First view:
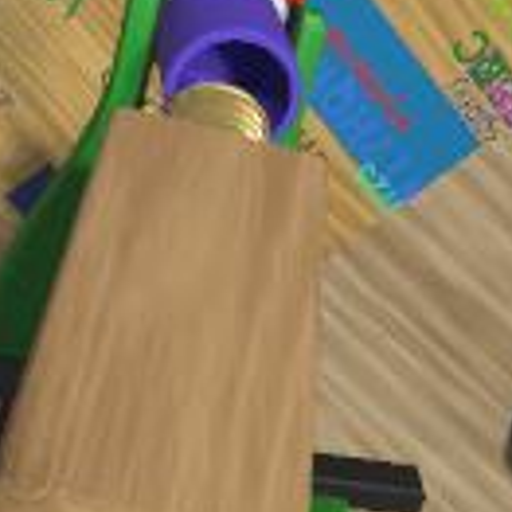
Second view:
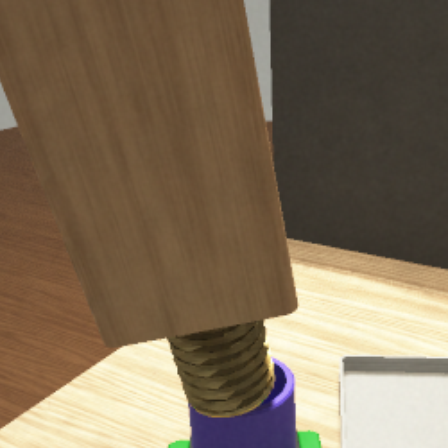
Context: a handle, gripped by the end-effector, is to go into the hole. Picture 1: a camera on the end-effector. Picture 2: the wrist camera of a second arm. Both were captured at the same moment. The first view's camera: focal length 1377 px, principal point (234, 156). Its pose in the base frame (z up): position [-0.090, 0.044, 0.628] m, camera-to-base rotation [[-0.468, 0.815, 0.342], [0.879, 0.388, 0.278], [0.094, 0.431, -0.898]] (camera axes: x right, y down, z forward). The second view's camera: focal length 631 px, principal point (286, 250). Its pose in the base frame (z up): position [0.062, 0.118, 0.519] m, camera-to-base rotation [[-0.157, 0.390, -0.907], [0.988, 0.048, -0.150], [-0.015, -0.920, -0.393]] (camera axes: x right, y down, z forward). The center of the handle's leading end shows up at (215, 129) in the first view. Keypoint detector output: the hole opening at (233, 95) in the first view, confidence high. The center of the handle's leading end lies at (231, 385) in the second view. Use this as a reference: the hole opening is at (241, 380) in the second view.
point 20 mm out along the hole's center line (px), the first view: (247, 157)
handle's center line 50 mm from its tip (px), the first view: (170, 360)
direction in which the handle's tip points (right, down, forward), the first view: [0.09, -0.52, 0.85]
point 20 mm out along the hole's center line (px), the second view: (235, 281)
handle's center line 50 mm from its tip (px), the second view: (156, 108)
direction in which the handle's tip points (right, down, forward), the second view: [0.15, 0.84, 0.52]
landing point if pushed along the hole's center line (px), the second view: (232, 396)
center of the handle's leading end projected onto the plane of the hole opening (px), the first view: (214, 122)
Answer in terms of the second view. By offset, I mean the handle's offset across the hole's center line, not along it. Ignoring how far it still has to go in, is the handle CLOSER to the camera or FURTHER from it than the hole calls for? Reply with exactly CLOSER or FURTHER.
CLOSER
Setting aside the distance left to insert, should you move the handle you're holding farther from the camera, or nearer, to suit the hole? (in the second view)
Farther
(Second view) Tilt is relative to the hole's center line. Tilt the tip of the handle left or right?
Left
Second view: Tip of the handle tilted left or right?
Right
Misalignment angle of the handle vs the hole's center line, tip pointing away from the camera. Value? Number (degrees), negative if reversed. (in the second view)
7
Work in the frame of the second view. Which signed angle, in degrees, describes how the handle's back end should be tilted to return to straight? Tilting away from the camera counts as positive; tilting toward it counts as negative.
+7°
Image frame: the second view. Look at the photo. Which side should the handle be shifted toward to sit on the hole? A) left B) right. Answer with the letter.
B
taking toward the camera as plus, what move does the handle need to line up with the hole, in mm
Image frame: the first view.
+3.5 mm
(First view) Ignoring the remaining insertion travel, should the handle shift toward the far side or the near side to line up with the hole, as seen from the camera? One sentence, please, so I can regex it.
It should shift toward the near side.
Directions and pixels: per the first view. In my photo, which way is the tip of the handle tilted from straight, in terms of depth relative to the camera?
Toward the camera
